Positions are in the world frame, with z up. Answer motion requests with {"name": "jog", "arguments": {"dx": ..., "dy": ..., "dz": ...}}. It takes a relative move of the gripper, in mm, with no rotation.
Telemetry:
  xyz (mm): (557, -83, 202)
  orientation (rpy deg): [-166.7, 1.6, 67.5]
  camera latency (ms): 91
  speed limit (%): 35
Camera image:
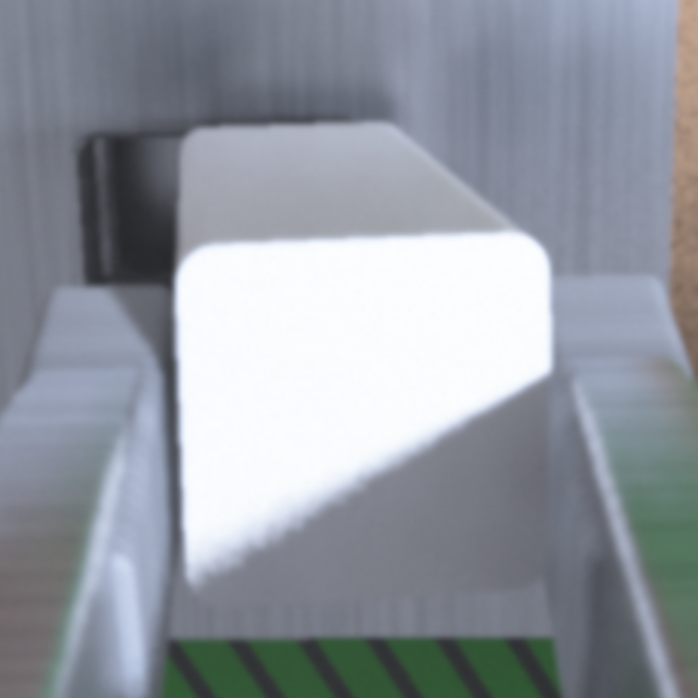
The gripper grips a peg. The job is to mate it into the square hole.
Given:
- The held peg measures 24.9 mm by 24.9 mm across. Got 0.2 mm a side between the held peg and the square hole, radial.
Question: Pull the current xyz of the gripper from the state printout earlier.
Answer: (557, -83, 202)
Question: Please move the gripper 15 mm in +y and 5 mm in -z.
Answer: {"name": "jog", "arguments": {"dx": 0, "dy": 15, "dz": -5}}
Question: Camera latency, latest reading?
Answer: 91 ms
